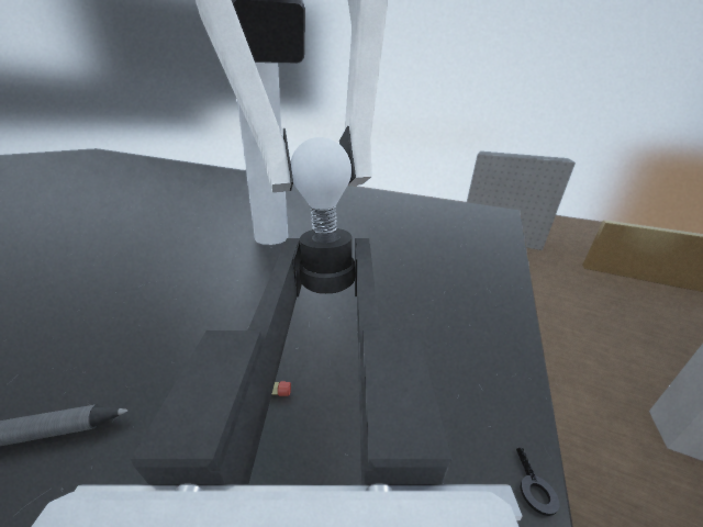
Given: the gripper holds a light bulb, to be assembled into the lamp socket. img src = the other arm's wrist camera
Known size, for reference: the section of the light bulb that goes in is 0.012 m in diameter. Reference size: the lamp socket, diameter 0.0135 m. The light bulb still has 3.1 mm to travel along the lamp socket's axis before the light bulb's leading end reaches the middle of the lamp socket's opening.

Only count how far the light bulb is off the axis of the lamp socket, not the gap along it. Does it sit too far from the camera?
Yes.

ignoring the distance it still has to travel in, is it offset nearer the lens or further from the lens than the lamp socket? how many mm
further from the lens, 2.4 mm

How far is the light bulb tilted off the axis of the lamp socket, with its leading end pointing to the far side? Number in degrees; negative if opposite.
-0.1

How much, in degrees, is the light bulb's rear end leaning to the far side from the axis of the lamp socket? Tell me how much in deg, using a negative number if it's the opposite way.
0.1

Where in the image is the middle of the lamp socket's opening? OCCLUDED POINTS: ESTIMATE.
(325, 237)

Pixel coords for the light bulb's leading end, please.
(324, 229)

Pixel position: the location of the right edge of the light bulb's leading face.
(336, 228)

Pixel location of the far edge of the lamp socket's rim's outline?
(325, 231)

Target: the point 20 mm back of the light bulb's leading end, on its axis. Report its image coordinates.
(322, 187)

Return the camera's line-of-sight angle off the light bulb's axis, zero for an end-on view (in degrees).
68.6

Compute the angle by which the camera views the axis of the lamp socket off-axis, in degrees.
66.9

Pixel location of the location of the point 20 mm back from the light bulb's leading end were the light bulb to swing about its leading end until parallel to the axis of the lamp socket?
(322, 187)

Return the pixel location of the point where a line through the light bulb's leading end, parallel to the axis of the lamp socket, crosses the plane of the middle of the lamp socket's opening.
(325, 235)

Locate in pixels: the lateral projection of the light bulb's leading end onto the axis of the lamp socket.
(325, 231)
